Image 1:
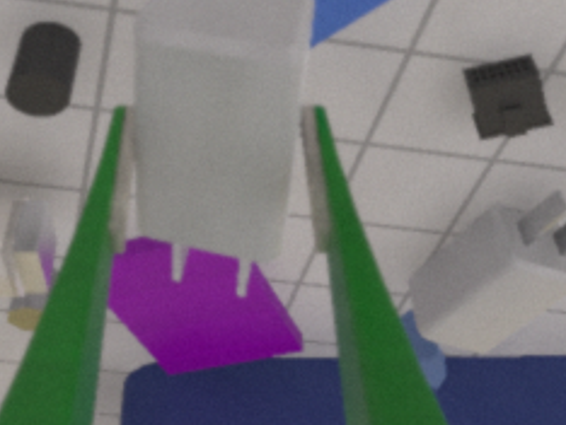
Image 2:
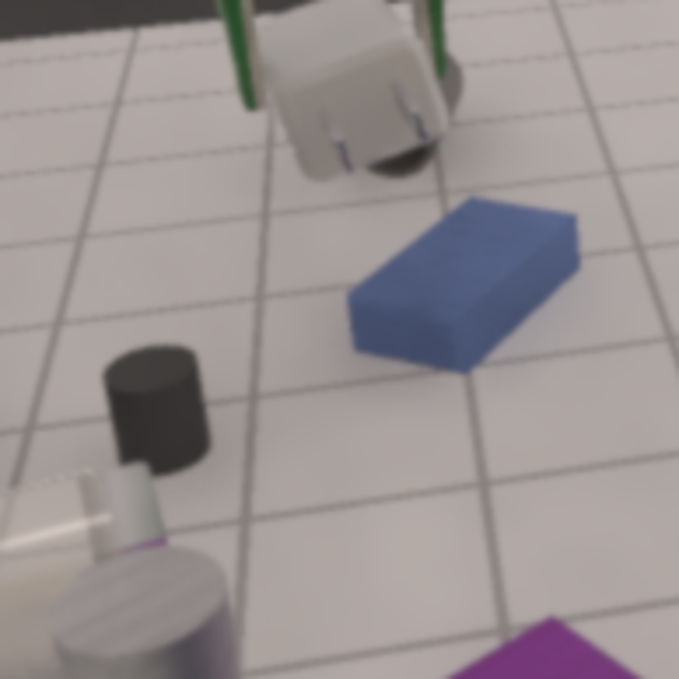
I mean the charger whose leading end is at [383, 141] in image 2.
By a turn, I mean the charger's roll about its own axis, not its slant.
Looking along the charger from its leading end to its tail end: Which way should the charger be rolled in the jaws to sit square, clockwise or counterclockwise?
Clockwise
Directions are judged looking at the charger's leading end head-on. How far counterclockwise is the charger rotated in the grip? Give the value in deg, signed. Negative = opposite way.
12
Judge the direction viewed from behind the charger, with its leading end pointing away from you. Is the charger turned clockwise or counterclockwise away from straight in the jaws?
Clockwise
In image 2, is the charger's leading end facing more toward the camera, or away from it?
Toward
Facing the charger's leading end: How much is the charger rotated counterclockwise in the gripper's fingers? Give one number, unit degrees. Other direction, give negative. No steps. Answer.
12
